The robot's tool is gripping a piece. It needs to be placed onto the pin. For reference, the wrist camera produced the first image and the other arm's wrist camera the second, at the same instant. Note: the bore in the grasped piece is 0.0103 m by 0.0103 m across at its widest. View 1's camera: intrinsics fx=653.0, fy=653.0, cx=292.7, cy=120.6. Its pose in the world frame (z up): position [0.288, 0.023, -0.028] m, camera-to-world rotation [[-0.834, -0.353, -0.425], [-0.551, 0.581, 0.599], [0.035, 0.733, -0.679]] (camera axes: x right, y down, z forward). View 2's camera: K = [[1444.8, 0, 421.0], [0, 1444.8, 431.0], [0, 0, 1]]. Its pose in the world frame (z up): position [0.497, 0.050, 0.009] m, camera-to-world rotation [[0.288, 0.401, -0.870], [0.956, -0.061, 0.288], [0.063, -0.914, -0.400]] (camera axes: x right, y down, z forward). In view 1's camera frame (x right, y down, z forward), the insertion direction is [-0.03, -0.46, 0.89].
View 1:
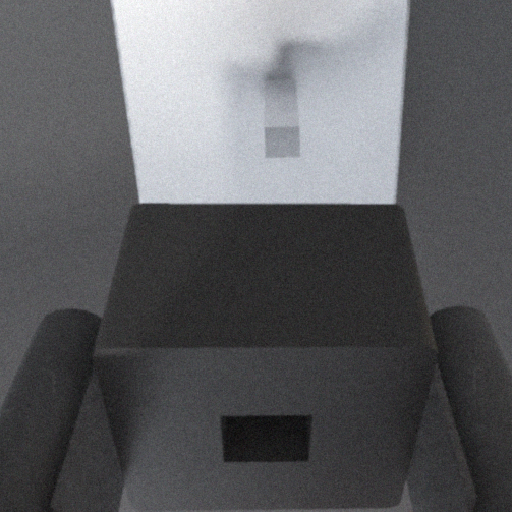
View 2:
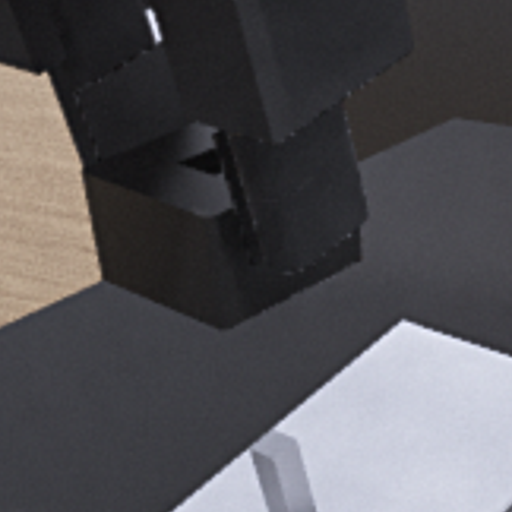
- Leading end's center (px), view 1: (267, 292)
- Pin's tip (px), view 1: (282, 142)
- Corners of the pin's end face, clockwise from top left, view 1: (264, 127), (299, 126), (300, 157), (265, 158)
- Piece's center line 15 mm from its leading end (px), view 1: (266, 389)
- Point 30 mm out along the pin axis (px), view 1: (285, 233)
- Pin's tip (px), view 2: (273, 443)
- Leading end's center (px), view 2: (232, 268)
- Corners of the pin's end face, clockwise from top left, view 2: (248, 448), (272, 428), (297, 439), (273, 459)
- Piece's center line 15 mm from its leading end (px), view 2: (222, 193)
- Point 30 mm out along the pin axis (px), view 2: (238, 324)
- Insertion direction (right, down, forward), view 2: [0.16, 0.77, 0.62]
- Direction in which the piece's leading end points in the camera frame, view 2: [0.06, 0.84, 0.54]
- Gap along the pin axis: 43.4 mm
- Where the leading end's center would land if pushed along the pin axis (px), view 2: (283, 447)
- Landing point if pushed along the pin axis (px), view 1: (268, 143)
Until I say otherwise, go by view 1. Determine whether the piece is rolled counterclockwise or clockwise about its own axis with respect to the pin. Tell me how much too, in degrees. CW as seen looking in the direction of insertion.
Clockwise, 1.9 degrees
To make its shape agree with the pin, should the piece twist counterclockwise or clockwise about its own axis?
Counterclockwise
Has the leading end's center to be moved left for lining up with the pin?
No
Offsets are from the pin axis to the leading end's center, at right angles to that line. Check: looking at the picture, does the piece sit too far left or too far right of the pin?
Too far left
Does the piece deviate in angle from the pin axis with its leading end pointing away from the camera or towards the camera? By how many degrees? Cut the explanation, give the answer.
Towards, 8.3 degrees
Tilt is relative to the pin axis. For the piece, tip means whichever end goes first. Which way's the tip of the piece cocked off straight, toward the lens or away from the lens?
Toward
